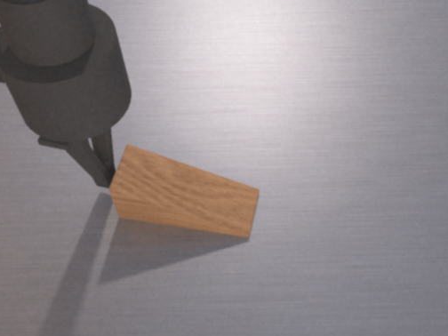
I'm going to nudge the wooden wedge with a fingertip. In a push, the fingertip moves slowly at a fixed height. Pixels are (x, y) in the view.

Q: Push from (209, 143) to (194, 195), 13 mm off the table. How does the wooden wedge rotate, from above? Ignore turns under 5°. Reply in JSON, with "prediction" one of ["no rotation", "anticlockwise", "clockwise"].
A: {"prediction": "clockwise"}
